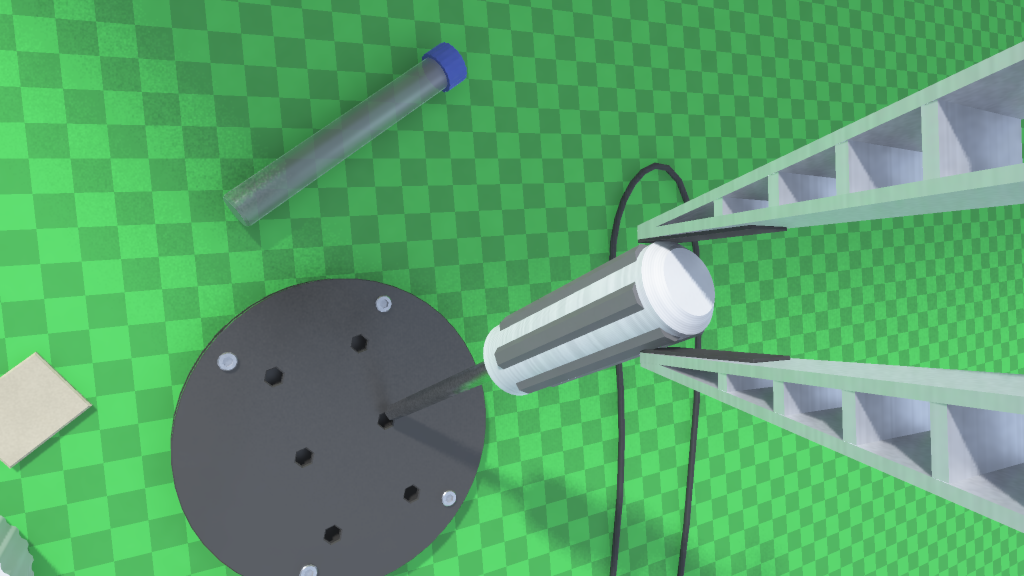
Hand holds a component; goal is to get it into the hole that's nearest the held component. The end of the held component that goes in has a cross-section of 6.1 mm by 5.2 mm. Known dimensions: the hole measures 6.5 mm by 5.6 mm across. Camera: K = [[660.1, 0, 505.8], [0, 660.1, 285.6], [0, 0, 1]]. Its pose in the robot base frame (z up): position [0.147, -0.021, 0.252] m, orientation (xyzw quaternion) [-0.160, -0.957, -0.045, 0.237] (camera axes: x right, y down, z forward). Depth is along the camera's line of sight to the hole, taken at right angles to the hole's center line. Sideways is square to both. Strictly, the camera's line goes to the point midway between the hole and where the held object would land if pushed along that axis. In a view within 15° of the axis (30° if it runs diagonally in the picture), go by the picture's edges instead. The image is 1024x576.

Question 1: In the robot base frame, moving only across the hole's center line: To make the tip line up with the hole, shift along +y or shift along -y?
+y

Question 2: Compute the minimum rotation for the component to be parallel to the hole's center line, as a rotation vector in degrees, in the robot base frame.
[-16, 13, 0]

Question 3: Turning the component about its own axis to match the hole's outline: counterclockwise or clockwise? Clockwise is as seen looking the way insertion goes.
Counterclockwise

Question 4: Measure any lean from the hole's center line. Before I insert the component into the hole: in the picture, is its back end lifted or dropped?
Lifted

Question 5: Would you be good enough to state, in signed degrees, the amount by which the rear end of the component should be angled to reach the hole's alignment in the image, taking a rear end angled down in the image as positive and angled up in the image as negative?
+20°

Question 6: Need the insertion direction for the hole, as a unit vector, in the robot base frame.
[0.00, 0.00, -1.00]

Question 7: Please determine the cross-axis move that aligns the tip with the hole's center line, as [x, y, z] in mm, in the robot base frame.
[1.7, 3.3, 0.0]

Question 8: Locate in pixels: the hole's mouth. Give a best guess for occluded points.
x=386, y=420

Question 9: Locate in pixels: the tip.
x=392, y=412

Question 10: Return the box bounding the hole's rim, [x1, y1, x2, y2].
[378, 412, 394, 428]

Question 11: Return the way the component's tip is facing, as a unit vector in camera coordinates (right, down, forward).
[-0.54, 0.33, 0.77]

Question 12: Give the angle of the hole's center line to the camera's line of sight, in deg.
21

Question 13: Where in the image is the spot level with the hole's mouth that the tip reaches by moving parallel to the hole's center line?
x=387, y=410

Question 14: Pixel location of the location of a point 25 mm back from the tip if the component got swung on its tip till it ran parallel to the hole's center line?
x=415, y=426
